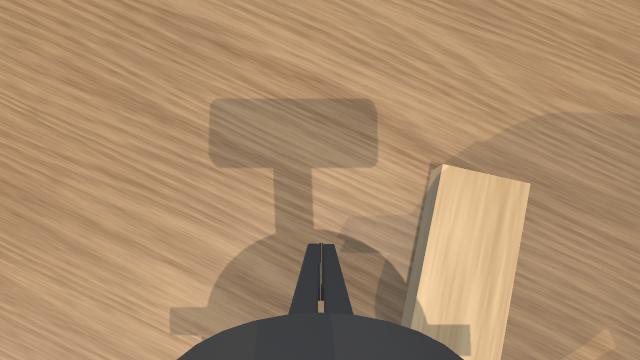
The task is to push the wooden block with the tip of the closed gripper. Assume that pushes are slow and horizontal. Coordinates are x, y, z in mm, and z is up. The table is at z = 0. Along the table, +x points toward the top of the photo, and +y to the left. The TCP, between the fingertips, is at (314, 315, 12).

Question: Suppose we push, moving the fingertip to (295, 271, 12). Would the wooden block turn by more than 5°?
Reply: Yes

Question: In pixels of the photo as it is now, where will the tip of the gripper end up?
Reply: (438, 299)

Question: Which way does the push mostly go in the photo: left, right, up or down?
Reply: right

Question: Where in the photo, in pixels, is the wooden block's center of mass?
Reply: (462, 262)

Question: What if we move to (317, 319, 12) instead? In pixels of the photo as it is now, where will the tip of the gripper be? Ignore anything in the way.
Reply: (311, 241)

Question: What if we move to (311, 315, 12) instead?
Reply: (321, 255)

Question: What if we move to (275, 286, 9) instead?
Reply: (399, 353)
